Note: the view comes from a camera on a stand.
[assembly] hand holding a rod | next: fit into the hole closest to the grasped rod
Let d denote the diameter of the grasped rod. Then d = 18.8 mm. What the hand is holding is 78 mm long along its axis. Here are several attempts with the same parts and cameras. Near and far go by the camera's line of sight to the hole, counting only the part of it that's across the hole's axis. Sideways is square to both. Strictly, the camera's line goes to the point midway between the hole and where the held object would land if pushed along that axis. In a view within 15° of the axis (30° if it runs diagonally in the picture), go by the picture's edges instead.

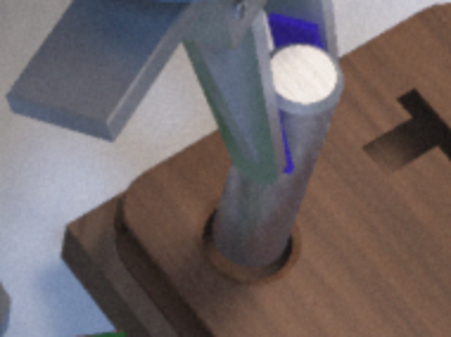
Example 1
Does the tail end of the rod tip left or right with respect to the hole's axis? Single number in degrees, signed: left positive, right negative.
0
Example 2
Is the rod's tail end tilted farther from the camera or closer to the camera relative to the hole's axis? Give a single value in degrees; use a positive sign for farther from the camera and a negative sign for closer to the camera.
0
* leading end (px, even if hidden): (248,237)
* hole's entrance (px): (248,238)
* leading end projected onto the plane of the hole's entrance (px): (248,238)

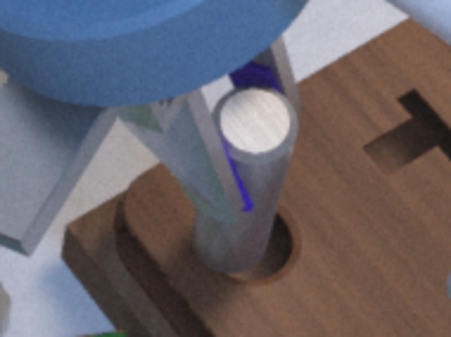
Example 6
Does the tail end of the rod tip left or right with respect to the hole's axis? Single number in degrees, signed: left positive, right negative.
2
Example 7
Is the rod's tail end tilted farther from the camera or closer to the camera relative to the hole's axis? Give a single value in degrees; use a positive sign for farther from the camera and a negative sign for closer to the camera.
-9
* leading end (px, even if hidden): (228,240)
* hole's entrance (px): (248,238)
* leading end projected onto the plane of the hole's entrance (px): (226,247)

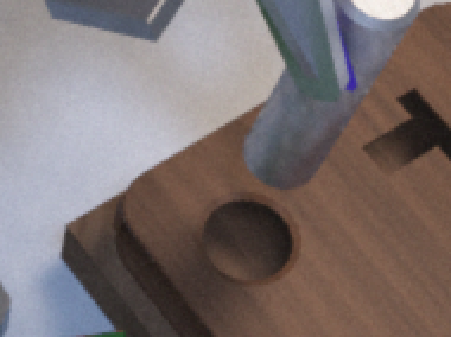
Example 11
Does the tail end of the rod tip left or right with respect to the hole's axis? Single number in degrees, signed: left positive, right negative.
-7
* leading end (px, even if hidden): (278,158)
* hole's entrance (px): (248,238)
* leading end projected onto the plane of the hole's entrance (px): (262,208)

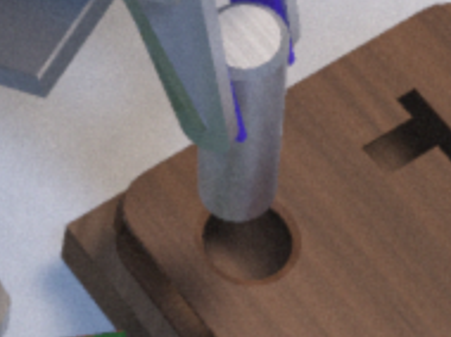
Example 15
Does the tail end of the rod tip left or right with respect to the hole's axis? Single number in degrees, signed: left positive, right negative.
6
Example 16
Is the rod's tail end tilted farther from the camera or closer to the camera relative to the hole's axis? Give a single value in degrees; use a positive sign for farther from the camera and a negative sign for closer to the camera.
-7
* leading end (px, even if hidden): (237,188)
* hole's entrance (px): (248,238)
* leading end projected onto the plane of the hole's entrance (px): (220,243)

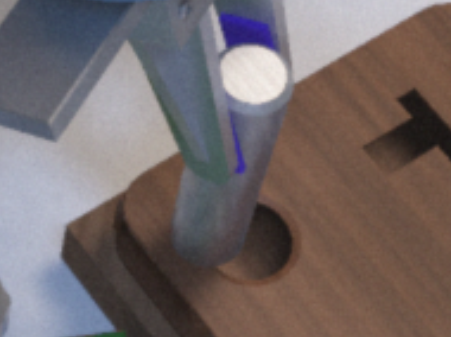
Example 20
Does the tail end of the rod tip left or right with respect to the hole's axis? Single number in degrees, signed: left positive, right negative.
0
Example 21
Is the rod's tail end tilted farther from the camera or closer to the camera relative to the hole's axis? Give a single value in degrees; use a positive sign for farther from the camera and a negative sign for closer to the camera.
0
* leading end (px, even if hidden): (205,236)
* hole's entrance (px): (248,238)
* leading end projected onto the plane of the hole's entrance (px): (205,237)

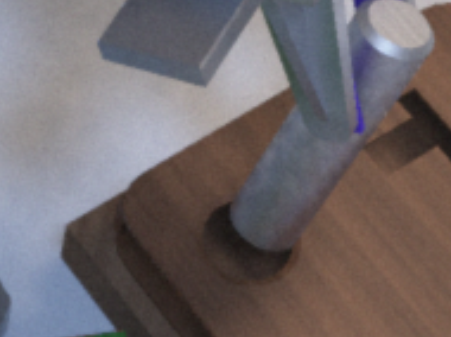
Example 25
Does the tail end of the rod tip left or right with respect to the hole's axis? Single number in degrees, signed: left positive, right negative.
-11
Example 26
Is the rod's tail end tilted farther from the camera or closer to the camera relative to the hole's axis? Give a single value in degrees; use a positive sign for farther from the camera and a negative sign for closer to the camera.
14
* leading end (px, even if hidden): (262,224)
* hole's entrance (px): (248,238)
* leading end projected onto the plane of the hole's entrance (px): (260,230)
